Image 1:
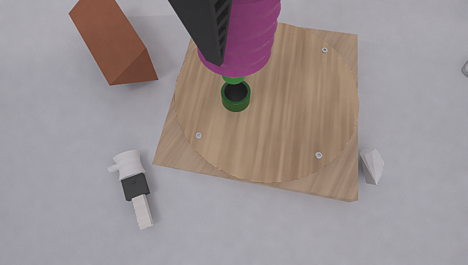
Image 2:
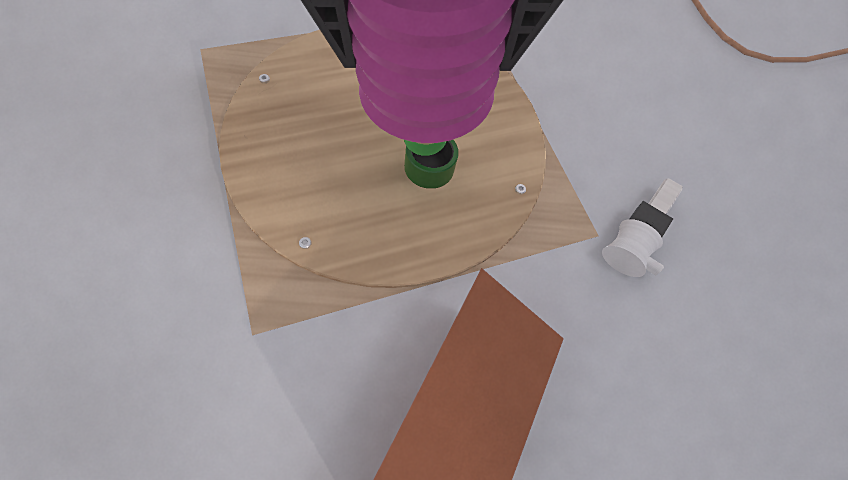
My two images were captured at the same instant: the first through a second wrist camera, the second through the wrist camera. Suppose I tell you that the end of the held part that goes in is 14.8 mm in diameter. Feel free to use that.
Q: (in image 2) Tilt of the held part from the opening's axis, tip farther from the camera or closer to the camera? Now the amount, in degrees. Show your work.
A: Tip at [425, 138]
50 mm back along its center line: [429, 8]
If it were straight, that would be at [444, 9]
The difference has a component of 1.4 px closer to the camera
At about 2.79 px/mm, that's 1.4 / 2.79 = 0.5 mm
Its rear end leans asin(0.5 / 50) = 1° that way, so its tip points farther from the camera
=> 1° farther
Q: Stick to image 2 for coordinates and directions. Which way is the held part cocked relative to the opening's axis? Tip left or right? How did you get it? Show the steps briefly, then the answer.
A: Tip at [425, 138]
50 mm back along its center line: [429, 8]
If it were straight, that would be at [444, 9]
The difference has a component of 14.3 px left
At about 4.12 px/mm, that's 14.3 / 4.12 = 3.5 mm
Its rear end leans asin(3.5 / 50) = 4° that way, so its tip points right
=> right
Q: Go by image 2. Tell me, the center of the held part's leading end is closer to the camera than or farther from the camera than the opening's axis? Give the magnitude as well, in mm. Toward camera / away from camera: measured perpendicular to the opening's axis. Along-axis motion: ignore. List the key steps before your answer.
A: Image 2: tip at [425, 138], opening at [432, 149]
Image 1: tip at [233, 75], opening at [235, 91]
Let g be the gap along the axis, d the offset away from image 2's camera, and s the offset to the right in image 2
s ≈ -3.2 mm
In image 2 it looks 3.2 mm out along the axis: 0.61 g + 0.8 d + 0.01 s = 3.2
In image 1 it looks 9.8 mm out along the axis: 0.52 g - 0.51 d - 0.68 s = 9.8
Solving: g = 10.7 mm, d = -4.1 mm
=> 4.1 mm closer
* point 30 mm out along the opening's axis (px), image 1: [235, 62]
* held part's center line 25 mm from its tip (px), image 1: [234, 45]
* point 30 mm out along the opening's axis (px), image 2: [442, 90]
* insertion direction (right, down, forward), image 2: [-0.09, 0.42, 0.90]
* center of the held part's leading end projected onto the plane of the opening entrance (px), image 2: [422, 157]
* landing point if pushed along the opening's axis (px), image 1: [233, 84]
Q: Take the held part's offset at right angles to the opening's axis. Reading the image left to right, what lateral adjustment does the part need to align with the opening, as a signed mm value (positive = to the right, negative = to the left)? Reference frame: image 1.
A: +1.3 mm
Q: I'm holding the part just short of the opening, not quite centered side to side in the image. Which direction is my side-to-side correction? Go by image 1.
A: Rightward.
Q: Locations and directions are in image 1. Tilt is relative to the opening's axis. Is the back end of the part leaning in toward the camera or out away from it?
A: away
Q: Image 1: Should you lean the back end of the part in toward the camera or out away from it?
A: toward
